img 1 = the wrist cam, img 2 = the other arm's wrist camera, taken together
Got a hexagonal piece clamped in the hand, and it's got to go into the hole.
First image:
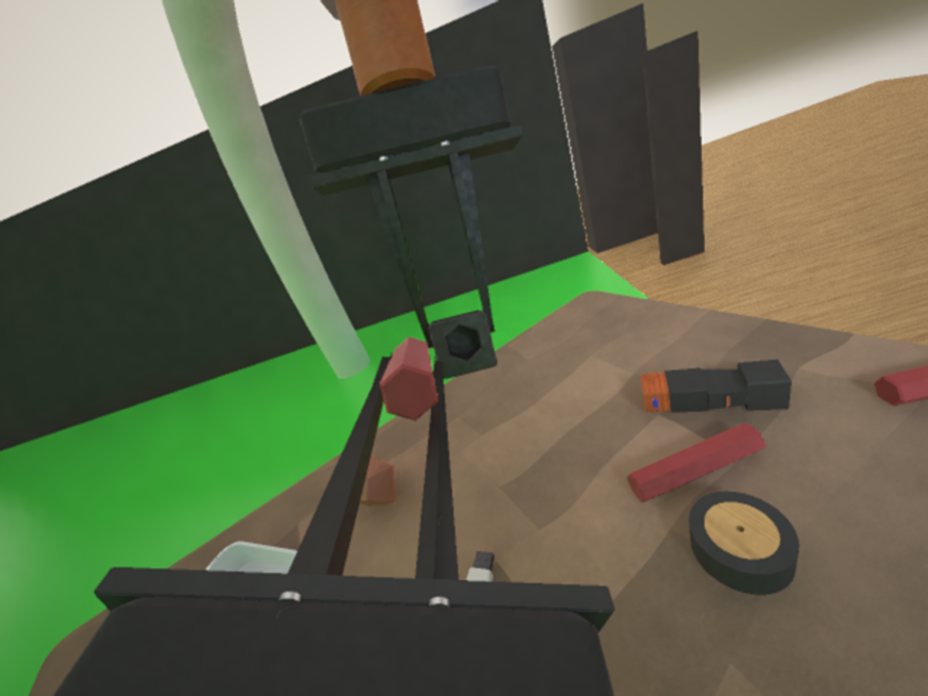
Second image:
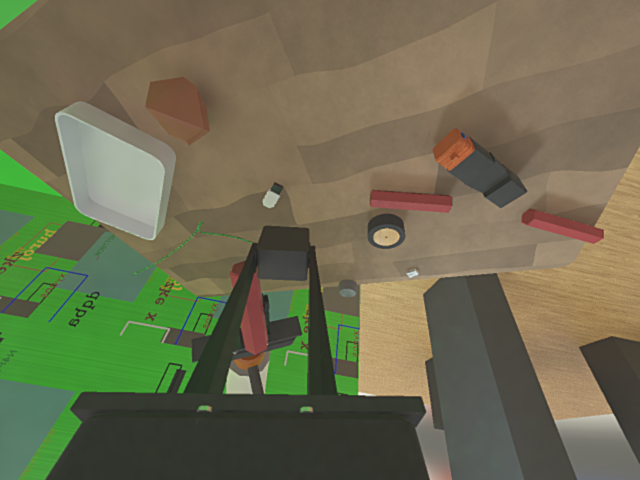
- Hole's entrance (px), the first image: (463, 343)
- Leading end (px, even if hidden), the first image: (413, 354)
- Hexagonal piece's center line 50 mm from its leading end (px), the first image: (411, 371)
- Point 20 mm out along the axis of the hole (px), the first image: (465, 347)
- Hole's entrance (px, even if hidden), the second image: (285, 267)
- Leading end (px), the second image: (243, 267)
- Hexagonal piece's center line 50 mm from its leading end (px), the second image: (252, 315)
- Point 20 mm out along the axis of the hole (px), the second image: (284, 288)
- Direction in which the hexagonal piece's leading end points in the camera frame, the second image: [0.02, -0.85, -0.52]
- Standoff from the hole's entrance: 1 mm
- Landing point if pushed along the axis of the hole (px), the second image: (243, 266)
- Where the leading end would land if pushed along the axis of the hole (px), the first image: (413, 353)

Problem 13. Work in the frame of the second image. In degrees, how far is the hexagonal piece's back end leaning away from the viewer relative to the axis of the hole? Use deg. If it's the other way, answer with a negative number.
+0.8

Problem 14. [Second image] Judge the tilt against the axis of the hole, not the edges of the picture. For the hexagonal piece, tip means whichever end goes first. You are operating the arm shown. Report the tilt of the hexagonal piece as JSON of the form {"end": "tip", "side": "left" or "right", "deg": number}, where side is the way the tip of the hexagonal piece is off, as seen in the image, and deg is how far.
{"end": "tip", "side": "left", "deg": 3.8}

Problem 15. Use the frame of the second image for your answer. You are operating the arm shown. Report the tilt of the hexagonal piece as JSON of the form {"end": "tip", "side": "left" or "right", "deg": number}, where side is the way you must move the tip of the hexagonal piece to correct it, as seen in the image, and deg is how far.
{"end": "tip", "side": "right", "deg": 3.8}

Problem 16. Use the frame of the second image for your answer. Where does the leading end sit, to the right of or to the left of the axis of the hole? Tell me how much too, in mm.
Left, 30 mm

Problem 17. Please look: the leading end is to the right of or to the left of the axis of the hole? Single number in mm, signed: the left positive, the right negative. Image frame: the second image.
+30

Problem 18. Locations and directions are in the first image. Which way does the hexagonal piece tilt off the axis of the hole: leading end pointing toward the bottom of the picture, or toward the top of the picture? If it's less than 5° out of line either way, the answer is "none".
none

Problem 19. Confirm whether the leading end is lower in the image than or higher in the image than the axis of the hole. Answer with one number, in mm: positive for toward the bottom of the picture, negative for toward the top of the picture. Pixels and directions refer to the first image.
+6

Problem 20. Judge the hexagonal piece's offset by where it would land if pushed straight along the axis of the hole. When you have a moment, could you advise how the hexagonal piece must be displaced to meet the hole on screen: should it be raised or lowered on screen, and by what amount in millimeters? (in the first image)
Raised, 6 mm
